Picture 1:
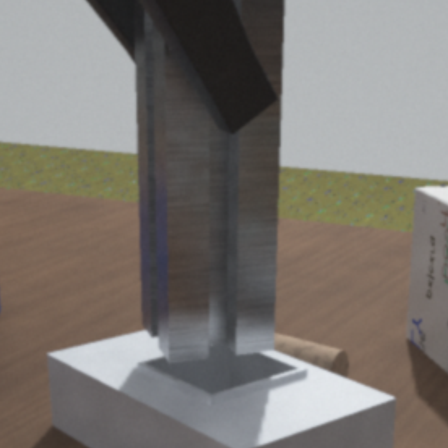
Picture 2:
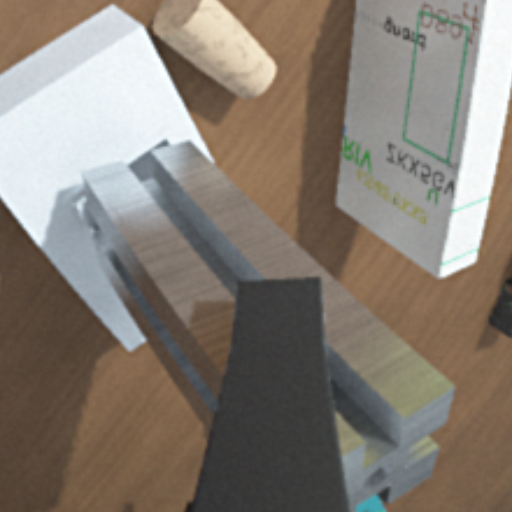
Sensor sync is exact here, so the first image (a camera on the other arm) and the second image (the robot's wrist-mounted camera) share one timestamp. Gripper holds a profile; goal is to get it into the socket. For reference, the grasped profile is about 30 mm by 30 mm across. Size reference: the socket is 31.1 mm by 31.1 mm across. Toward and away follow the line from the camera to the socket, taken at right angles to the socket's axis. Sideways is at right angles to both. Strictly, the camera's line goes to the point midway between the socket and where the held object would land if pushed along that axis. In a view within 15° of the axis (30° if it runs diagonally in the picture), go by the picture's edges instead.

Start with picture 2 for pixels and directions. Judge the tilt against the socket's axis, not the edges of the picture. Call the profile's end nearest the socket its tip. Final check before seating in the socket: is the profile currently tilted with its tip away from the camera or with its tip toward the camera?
It is tilted with its tip 3° toward the camera.
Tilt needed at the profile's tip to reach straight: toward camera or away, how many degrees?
Away, 3°
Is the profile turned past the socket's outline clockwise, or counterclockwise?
clockwise
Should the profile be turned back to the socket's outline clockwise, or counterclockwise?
counterclockwise
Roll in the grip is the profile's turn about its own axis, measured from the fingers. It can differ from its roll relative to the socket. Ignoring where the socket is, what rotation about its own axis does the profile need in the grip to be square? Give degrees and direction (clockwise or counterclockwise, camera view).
5° counterclockwise
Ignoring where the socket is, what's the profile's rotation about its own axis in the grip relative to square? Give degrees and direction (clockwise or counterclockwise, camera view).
5° clockwise
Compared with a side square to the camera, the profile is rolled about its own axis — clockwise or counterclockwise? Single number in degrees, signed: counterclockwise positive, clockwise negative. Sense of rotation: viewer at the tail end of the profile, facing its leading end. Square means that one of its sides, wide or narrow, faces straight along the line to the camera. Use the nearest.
-24
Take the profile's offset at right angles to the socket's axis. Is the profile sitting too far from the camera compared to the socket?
No
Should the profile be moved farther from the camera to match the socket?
Yes
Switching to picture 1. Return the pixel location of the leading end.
(206, 337)
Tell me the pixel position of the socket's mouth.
(221, 365)
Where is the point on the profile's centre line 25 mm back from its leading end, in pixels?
(206, 252)
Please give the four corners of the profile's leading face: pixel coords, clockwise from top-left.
(141, 324), (239, 314), (274, 350), (169, 362)
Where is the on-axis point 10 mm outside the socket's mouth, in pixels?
(221, 332)
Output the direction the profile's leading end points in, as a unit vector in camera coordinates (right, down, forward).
[-0.03, 0.91, 0.41]
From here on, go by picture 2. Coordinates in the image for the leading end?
(142, 203)
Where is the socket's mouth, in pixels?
(144, 209)
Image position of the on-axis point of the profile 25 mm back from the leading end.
(184, 257)
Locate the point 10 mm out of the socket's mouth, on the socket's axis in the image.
(159, 227)
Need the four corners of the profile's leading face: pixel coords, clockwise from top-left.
(80, 171), (189, 139), (197, 229), (98, 263)
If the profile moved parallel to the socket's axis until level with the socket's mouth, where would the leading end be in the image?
(133, 191)
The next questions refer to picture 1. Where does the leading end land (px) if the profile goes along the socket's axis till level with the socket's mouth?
(206, 359)
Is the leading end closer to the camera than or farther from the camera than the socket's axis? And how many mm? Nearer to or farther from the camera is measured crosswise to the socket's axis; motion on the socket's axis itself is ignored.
5.8 mm farther
